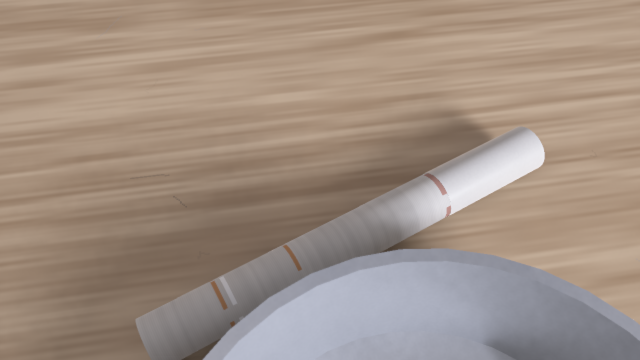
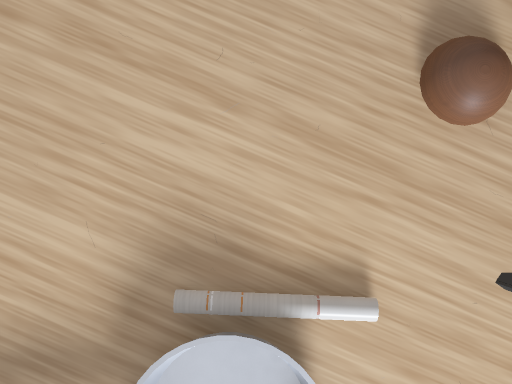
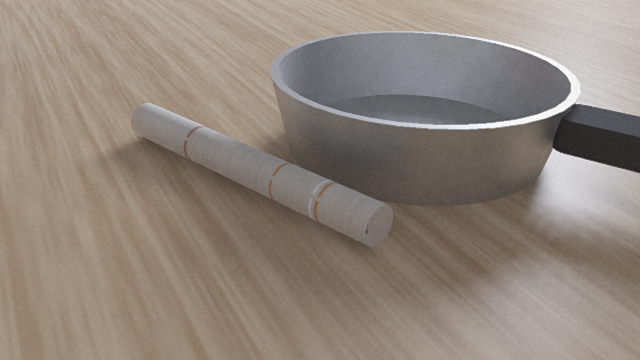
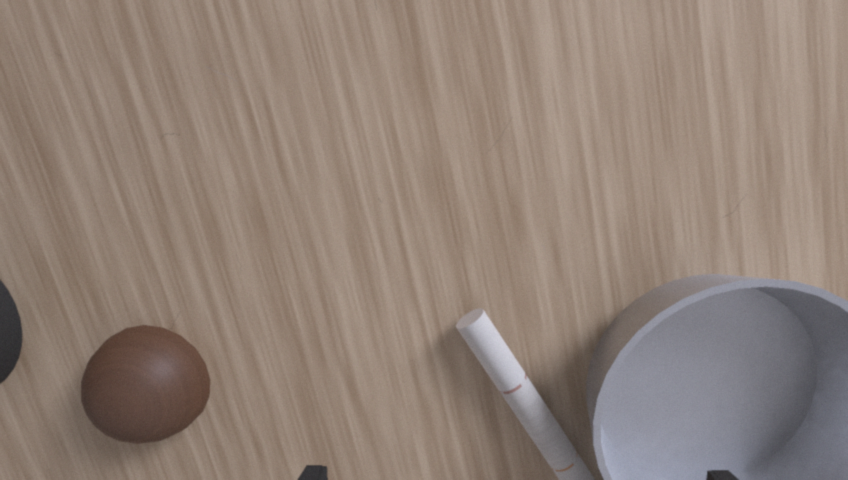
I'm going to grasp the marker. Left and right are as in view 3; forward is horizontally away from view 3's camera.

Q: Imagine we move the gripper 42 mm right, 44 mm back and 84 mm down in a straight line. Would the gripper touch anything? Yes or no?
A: No
